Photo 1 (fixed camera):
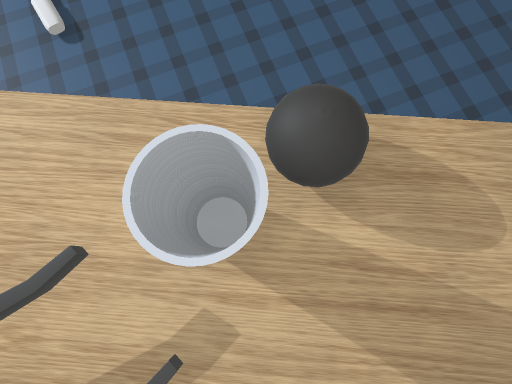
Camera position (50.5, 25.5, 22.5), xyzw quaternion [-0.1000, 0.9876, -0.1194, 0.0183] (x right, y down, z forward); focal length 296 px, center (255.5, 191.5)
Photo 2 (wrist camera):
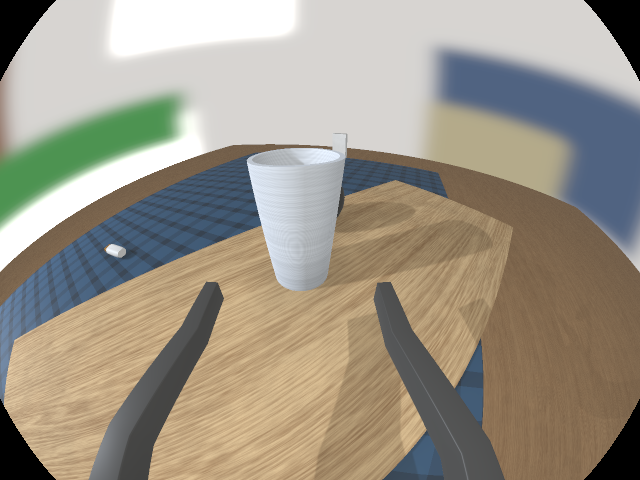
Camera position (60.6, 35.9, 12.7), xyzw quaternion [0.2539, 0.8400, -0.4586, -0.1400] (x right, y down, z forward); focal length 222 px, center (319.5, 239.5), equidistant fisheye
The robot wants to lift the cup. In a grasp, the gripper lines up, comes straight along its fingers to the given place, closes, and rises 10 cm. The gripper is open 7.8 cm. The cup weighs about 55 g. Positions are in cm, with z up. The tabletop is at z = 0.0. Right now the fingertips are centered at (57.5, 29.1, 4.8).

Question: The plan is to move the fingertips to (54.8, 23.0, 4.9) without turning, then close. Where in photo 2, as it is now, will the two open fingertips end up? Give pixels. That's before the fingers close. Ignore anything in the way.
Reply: (236, 226) and (341, 225)

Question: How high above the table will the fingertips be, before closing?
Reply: 4.9 cm

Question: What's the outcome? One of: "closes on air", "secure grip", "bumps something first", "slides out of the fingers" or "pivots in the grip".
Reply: secure grip

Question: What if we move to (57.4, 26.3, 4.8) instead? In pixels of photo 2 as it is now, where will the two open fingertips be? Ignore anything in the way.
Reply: (211, 262) and (341, 262)
